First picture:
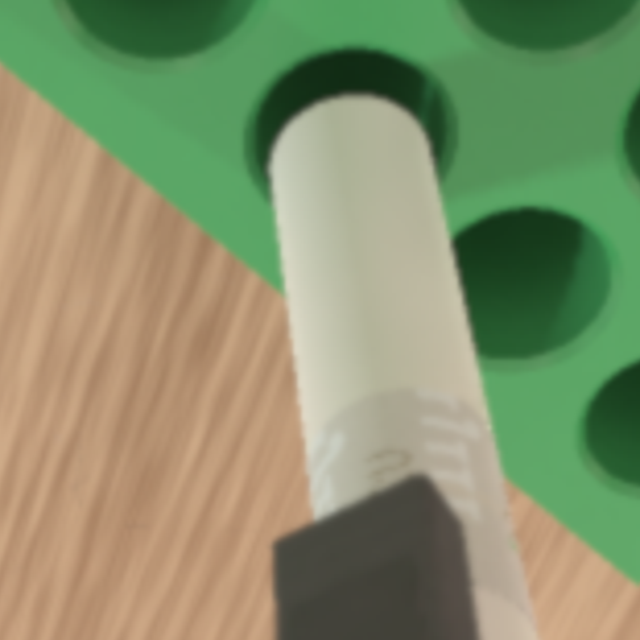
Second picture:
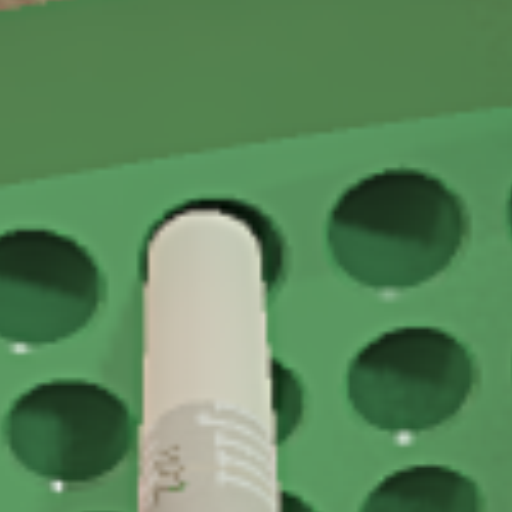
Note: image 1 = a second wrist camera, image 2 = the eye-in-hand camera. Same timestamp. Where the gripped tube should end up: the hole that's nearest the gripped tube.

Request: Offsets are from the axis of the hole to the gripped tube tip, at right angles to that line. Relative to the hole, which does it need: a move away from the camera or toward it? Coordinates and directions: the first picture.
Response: toward
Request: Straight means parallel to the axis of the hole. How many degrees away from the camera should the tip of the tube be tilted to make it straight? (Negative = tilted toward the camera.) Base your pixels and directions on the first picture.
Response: 2°
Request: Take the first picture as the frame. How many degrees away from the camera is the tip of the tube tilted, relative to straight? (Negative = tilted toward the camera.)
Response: -2°
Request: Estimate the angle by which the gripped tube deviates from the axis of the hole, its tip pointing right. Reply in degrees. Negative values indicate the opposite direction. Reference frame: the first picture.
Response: -1
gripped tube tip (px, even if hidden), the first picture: (349, 159)
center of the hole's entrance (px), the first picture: (350, 140)
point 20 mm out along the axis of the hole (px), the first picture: (366, 247)
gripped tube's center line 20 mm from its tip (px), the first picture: (368, 273)
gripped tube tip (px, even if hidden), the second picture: (204, 257)
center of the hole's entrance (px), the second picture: (214, 262)
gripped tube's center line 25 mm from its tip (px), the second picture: (206, 351)
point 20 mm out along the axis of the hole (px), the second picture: (223, 336)
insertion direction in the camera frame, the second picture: [0.05, -0.64, 0.77]
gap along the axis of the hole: 0.0005 m
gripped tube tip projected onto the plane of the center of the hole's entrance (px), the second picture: (204, 255)
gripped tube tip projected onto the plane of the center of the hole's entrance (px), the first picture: (348, 157)
